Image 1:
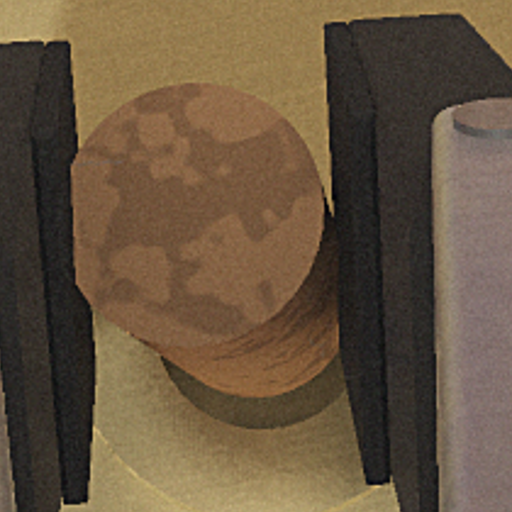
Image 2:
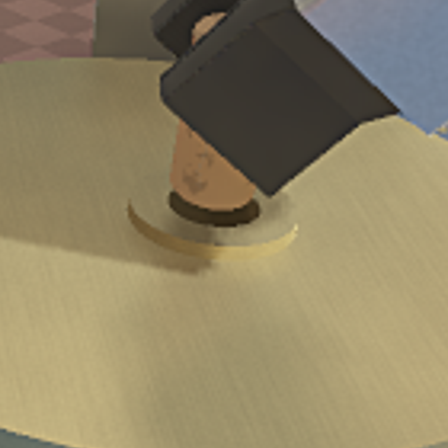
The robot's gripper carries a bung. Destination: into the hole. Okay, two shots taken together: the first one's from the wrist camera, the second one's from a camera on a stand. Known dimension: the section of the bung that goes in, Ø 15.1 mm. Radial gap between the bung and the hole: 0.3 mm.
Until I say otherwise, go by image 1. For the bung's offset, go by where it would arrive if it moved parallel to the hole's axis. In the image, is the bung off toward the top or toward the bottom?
Top
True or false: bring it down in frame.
True
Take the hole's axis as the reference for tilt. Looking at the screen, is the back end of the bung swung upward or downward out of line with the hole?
downward
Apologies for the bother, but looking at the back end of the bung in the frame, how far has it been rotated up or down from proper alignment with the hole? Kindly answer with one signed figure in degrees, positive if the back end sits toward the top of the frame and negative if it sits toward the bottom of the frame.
-3°
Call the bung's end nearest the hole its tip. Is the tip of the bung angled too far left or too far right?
Too far right
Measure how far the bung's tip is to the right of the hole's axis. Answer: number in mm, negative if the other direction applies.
-0.4
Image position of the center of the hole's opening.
(260, 322)
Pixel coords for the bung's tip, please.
(255, 297)
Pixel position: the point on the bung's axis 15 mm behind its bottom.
(222, 254)
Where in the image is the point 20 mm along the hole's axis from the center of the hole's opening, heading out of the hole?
(262, 249)
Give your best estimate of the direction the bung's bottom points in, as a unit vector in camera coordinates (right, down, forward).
[0.18, 0.36, 0.92]
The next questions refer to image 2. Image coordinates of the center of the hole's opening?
(214, 204)
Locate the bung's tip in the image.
(212, 183)
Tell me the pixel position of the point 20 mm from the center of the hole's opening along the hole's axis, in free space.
(230, 93)
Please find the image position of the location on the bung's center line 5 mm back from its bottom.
(217, 158)
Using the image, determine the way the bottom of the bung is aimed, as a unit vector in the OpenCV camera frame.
[-0.13, 0.75, 0.64]
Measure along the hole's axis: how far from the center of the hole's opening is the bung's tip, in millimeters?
3.9 mm
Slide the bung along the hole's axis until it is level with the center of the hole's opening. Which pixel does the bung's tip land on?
(209, 205)
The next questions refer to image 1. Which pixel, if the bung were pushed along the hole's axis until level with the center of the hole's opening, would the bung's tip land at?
(255, 310)
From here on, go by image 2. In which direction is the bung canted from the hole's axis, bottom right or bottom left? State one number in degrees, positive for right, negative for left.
-4
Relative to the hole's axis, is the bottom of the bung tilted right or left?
left
